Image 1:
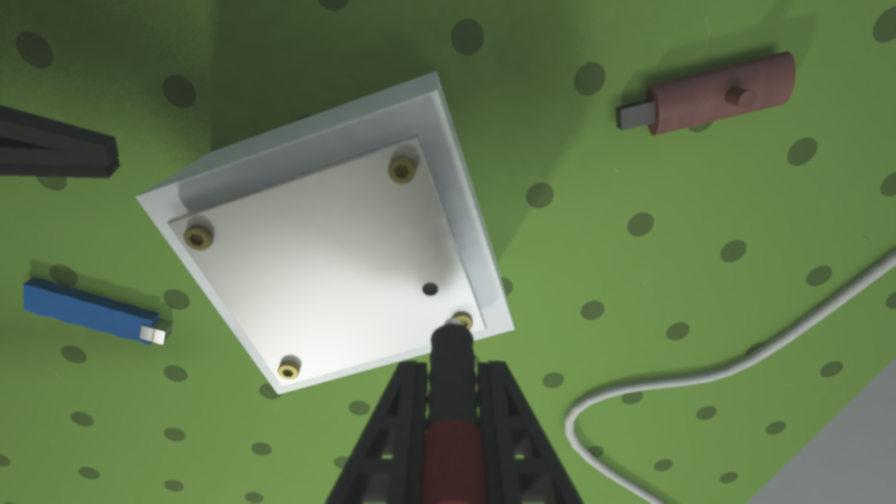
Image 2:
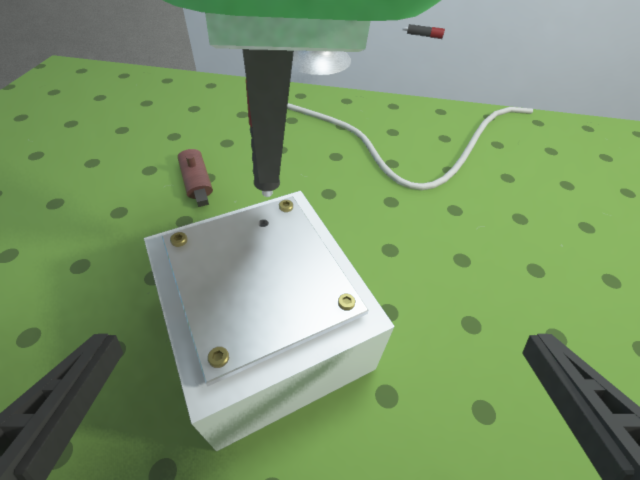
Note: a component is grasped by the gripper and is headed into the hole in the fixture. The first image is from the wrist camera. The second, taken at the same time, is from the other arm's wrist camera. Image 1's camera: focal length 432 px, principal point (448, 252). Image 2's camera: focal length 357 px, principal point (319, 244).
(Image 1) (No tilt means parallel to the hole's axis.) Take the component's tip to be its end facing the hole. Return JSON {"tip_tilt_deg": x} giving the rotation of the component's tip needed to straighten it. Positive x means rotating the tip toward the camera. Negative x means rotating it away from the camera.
{"tip_tilt_deg": -2}
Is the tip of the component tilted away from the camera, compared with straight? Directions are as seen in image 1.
No
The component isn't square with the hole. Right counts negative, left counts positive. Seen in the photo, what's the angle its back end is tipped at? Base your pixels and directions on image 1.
2°
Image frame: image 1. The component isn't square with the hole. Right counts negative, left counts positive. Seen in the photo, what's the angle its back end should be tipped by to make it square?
-2°
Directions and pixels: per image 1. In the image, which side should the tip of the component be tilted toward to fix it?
Left
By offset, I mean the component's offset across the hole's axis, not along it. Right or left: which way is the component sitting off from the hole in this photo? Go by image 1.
right
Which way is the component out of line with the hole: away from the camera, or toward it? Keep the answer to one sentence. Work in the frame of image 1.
It is out of line away from the camera.
